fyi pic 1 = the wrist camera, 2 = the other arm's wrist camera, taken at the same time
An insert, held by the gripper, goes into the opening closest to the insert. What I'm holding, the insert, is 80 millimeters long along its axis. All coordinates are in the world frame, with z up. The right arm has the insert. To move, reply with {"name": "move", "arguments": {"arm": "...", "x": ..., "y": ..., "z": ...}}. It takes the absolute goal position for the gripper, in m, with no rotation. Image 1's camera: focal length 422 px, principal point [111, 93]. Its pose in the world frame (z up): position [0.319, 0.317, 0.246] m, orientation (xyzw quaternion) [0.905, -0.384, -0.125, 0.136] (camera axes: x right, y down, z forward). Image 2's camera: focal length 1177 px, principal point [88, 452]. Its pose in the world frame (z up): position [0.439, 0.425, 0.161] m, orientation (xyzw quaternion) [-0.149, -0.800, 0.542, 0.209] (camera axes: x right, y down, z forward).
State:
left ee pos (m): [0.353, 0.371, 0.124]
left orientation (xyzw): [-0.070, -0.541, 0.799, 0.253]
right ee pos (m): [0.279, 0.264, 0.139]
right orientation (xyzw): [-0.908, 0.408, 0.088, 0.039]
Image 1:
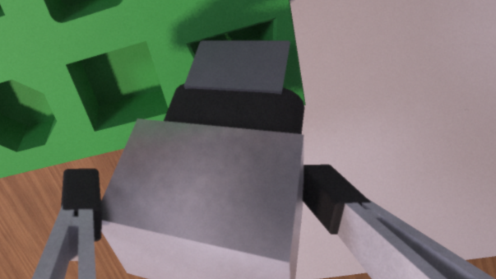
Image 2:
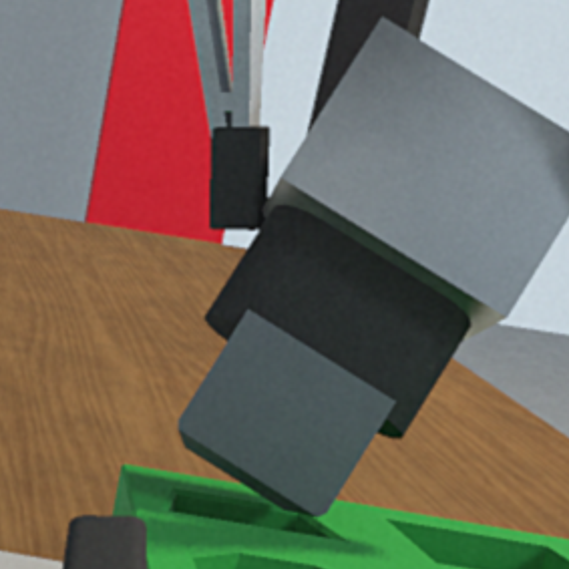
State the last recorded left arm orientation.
[-0.070, -0.541, 0.799, 0.253]

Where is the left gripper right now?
[0.353, 0.371, 0.124]

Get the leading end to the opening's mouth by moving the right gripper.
{"name": "move", "arguments": {"arm": "right", "x": 0.277, "y": 0.265, "z": 0.132}}
